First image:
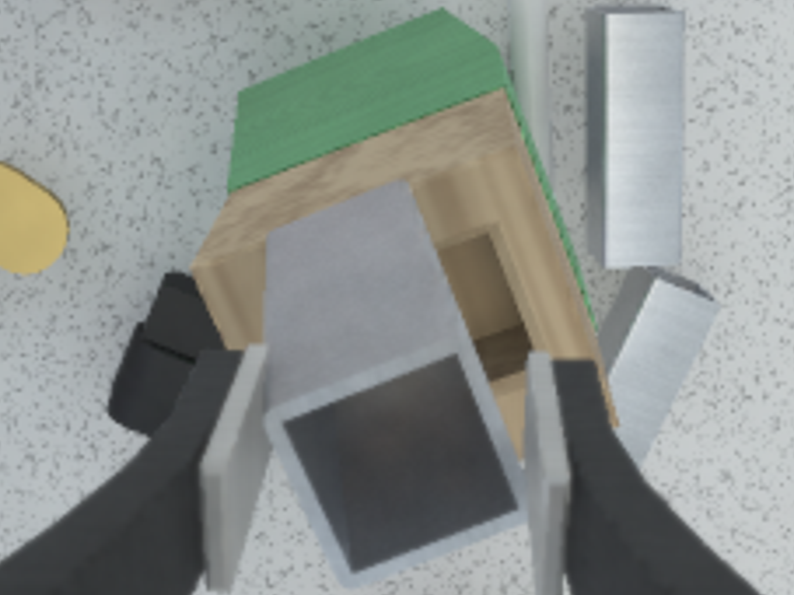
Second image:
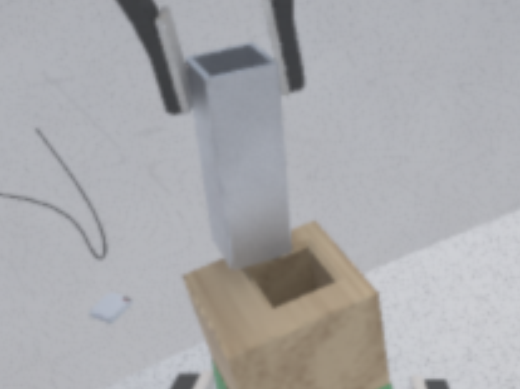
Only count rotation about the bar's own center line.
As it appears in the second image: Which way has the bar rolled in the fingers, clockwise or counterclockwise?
counterclockwise
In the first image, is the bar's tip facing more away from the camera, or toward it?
away
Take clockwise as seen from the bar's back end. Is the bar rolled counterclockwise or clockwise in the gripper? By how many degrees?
22.2 deg counterclockwise
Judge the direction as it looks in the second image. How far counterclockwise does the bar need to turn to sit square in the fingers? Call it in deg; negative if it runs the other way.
-22.2
